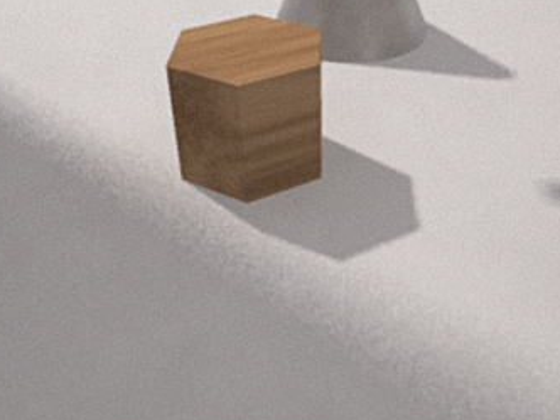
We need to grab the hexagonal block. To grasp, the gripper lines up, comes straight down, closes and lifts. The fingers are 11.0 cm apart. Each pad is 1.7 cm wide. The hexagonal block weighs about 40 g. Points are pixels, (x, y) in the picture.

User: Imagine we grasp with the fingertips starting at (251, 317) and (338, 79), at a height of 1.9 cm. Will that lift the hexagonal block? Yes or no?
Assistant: No
